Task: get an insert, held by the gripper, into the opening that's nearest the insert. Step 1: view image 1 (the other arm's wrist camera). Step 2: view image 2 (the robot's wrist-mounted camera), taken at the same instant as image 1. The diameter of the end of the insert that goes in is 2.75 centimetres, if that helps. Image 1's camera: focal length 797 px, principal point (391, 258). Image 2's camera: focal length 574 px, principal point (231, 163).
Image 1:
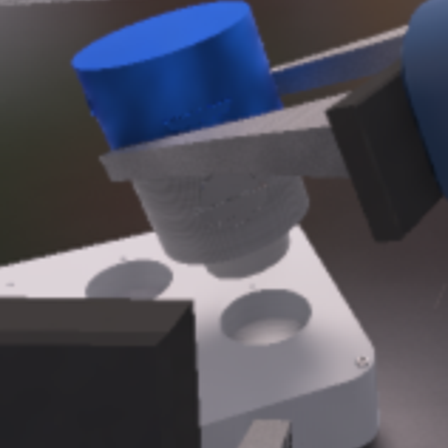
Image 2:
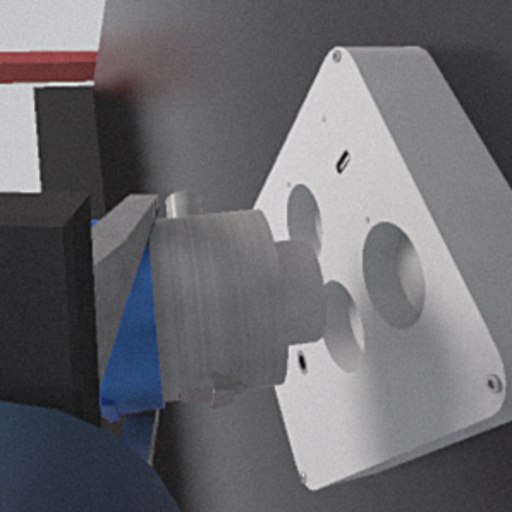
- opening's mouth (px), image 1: (265, 315)
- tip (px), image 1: (249, 255)
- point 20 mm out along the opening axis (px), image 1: (257, 264)
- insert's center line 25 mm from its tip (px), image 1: (221, 184)
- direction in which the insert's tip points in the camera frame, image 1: [0.23, 0.83, 0.51]
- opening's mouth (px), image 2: (390, 274)
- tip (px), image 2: (311, 288)
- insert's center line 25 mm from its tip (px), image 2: (220, 300)
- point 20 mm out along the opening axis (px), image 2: (327, 284)
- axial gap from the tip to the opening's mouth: 23.9 mm
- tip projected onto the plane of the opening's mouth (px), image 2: (387, 277)
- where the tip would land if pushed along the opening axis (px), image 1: (259, 316)
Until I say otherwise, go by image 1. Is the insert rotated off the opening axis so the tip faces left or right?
right
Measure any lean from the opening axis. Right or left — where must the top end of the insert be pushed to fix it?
It must be pushed to the right.
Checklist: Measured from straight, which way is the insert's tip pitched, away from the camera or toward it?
The tip is pitched 4.0° toward the camera.
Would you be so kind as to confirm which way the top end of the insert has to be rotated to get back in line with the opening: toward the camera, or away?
Toward
